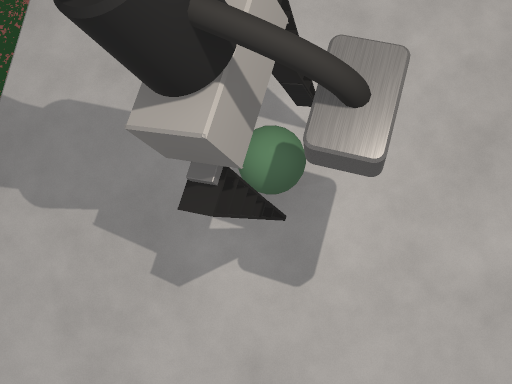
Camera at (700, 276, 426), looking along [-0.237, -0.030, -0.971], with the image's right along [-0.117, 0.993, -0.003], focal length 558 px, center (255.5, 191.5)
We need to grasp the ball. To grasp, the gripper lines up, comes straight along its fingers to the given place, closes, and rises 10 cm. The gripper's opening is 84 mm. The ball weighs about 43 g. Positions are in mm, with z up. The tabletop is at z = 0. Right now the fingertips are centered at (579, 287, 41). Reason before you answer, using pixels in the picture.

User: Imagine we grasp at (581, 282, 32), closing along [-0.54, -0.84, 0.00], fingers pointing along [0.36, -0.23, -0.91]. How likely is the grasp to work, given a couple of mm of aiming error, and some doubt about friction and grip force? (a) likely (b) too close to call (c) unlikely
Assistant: Open fingertips: (241, 130) and (330, 200)
Their height above the table: 32 mm
Way in: clear.
The fingers overlap it by 20 mm from their tips.
Width at the pads: 49 mm
Once gripped, the pads press on it about 15° from head-on.
Weight: about 43 g
Center of mass: (271, 160)
The pads can hold that.
Answer: a
